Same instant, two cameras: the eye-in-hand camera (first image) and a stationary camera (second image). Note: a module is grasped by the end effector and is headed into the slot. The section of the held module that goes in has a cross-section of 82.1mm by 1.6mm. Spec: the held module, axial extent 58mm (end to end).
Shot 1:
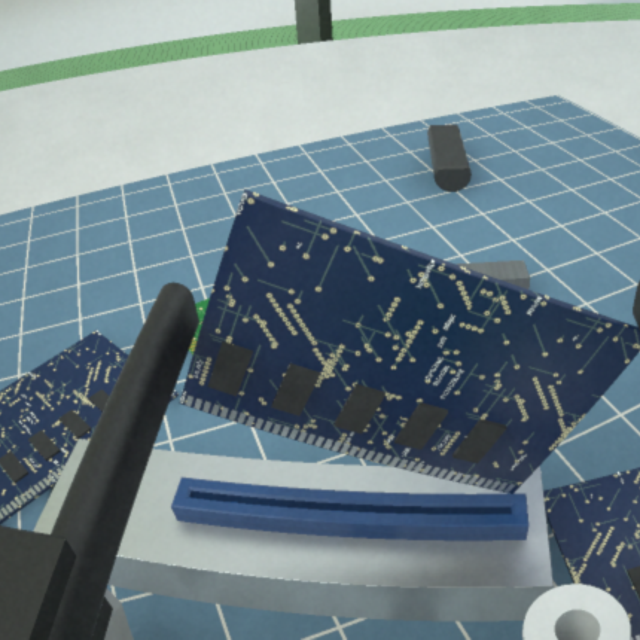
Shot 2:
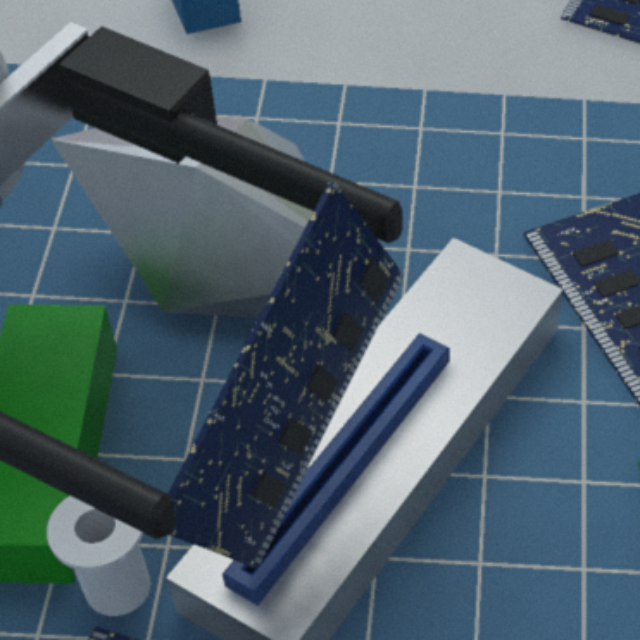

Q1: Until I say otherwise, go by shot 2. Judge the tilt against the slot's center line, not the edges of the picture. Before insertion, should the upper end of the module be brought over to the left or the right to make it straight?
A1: right
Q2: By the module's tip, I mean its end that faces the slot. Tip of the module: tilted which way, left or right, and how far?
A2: 16° to the right
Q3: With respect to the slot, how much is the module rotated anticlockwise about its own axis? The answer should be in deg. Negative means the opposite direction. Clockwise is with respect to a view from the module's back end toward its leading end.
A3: 3
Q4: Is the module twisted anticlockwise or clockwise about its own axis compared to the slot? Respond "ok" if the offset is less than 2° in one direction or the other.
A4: anticlockwise
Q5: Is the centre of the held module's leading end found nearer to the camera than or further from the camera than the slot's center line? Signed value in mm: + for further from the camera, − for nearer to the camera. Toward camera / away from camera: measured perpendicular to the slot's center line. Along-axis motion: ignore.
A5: -3.2
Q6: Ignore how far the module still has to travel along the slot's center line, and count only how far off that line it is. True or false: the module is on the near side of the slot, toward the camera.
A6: True
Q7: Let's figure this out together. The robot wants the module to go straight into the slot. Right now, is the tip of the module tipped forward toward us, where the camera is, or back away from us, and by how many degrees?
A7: Back away from us, 19 degrees.
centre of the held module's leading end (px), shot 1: (354, 454)
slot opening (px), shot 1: (345, 505)
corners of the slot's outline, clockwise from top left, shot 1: (194, 489), (506, 505), (507, 512), (192, 496)
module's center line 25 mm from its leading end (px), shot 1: (396, 387)
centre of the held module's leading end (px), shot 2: (329, 418)
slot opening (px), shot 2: (343, 452)
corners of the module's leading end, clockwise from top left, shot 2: (395, 279), (401, 281), (261, 562), (255, 559)
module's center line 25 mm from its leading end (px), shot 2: (296, 392)
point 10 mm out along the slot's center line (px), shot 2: (341, 431)
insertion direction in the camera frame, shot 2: [-0.05, 0.59, 0.80]
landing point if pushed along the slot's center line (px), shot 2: (334, 463)
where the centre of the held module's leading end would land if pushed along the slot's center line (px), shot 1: (361, 506)
